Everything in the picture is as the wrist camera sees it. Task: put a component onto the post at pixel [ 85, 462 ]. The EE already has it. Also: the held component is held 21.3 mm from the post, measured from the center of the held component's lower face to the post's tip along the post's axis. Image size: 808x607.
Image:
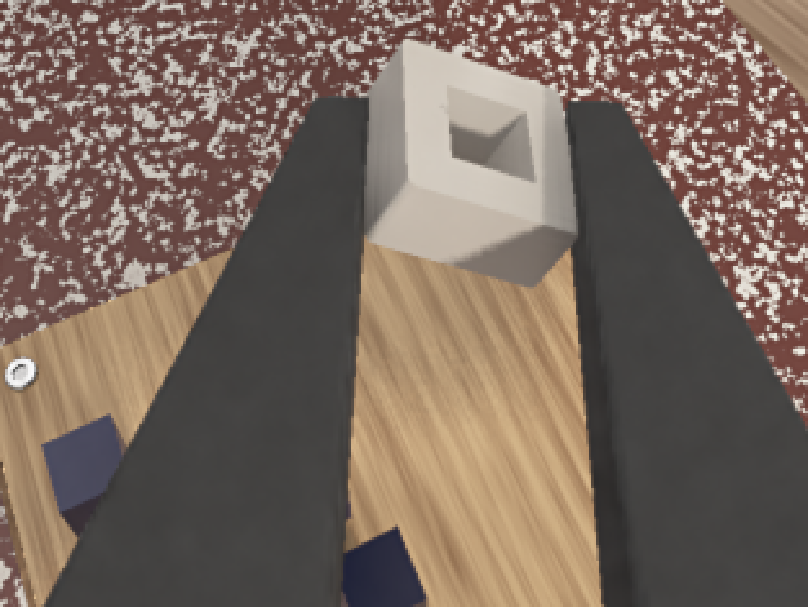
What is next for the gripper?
Swing the component's rear end 29.7° to the left and 6.3° nearer to the camera, pivoting on its bottom. Twist it 26.0° anticlockwise, as seen from its rear end. Move the component 39.9 mm to the left and 8.4 mm nearer to the camera. Then push it straight on.
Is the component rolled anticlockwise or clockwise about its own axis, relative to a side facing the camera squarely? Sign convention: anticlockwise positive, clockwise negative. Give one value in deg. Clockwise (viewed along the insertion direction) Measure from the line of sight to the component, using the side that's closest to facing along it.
31.8
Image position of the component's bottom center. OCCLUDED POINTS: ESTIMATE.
(446, 189)
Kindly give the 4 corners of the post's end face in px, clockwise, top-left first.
(41, 444), (110, 413), (129, 479), (59, 513)
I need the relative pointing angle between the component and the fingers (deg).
89.3°
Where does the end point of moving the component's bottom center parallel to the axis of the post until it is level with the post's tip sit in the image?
(440, 276)
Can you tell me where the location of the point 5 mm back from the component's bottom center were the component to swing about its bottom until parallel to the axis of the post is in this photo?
(447, 166)
